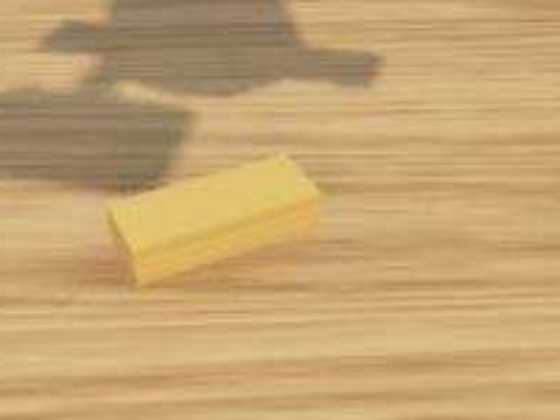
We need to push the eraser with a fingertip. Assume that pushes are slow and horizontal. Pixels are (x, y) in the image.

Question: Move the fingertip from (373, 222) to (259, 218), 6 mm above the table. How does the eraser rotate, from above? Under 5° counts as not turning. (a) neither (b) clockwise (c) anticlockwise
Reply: c
